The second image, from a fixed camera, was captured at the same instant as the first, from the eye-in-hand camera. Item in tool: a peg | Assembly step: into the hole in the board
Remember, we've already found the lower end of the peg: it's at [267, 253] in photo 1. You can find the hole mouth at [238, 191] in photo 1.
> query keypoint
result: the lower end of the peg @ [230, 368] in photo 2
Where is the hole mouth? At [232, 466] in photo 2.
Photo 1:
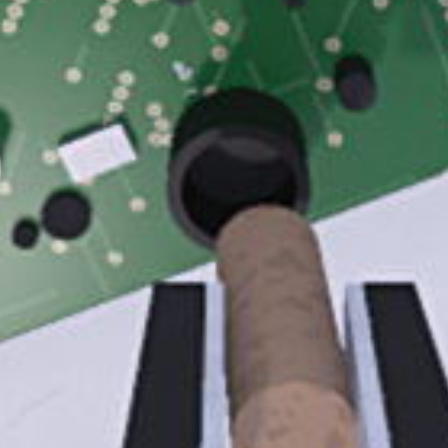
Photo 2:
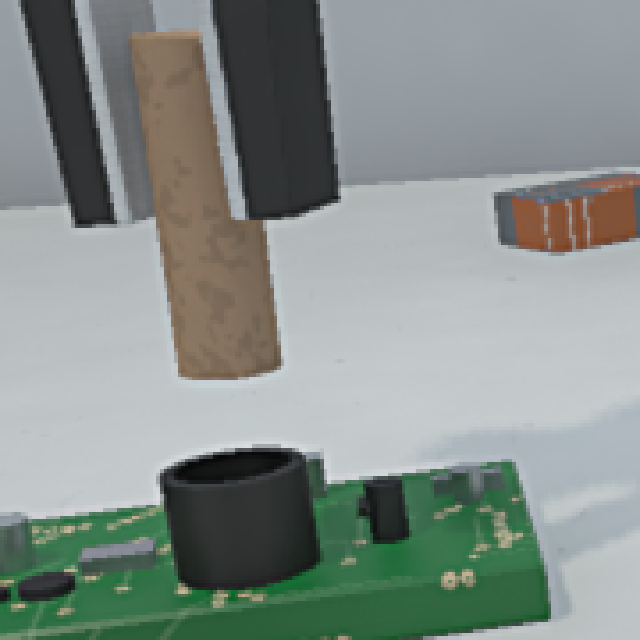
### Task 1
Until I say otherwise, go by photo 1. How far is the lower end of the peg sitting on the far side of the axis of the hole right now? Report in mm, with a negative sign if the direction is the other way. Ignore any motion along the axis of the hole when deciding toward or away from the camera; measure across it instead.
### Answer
2.3

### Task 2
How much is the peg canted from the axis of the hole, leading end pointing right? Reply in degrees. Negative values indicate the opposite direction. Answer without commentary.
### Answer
-2

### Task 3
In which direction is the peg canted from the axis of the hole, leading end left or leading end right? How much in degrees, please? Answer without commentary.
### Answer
left, 2°
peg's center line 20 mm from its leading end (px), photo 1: [279, 329]
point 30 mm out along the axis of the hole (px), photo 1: [240, 295]
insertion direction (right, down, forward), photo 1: [0.00, -0.40, 0.92]
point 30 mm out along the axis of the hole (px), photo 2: [193, 248]
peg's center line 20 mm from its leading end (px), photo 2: [210, 217]
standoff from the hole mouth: 14.2 mm
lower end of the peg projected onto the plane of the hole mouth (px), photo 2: [249, 471]
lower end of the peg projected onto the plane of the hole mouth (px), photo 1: [265, 206]

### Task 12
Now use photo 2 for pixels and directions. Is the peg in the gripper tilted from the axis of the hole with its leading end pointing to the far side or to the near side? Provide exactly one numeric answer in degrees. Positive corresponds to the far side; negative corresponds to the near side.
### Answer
1
